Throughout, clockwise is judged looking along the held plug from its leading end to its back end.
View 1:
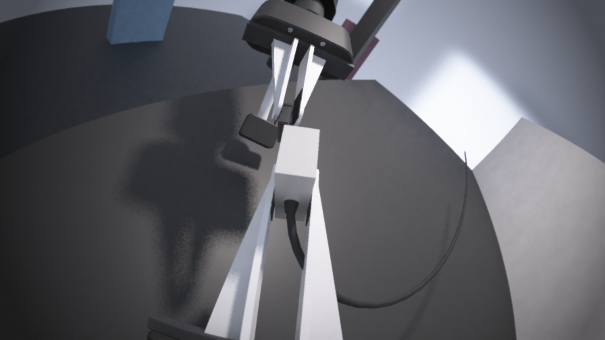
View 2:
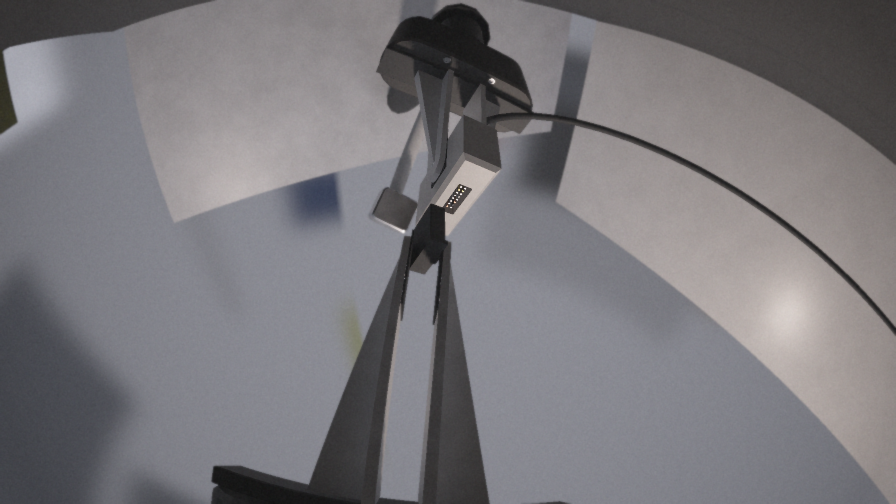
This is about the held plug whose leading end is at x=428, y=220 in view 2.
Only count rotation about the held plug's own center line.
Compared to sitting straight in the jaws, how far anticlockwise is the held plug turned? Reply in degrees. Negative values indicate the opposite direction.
20
